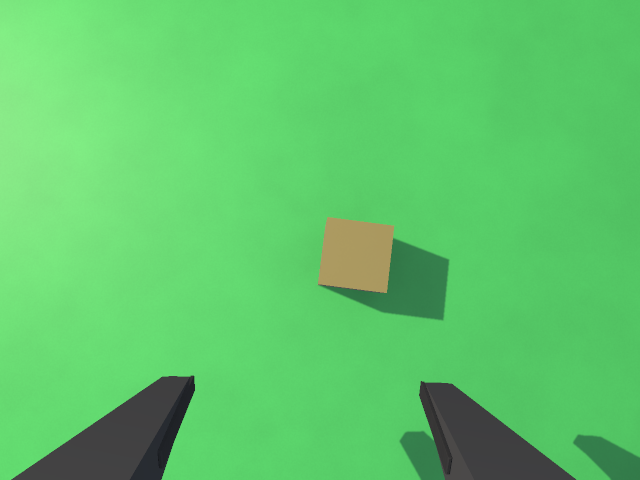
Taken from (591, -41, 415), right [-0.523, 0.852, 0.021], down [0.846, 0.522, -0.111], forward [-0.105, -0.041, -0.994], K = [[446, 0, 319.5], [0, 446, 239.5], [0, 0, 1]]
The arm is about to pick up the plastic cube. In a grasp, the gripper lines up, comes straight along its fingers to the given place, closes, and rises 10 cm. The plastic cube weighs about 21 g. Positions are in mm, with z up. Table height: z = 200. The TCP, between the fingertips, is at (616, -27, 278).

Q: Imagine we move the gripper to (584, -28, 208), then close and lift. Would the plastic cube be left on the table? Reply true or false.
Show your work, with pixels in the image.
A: Open fingertips: (269, 289) and (415, 293)
Their height above the table: 8 mm
Way in: clear.
The fingers overlap it by 5 mm from their tips.
They only catch its edge, so the first finger pushes it aside.
Answer: true

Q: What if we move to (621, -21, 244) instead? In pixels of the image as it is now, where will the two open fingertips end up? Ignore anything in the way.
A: (223, 384) and (403, 388)

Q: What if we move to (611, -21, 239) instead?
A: (240, 359) and (414, 363)

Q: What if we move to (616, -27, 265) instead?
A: (204, 374) and (410, 379)
